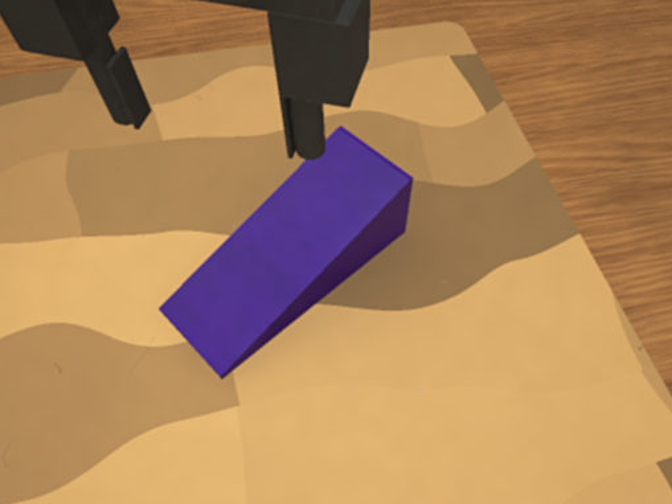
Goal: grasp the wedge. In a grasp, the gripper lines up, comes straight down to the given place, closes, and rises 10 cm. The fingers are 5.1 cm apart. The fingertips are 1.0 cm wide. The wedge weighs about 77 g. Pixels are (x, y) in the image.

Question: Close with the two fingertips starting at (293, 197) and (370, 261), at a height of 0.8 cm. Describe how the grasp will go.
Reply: It's held firmly, and lifts cleanly.
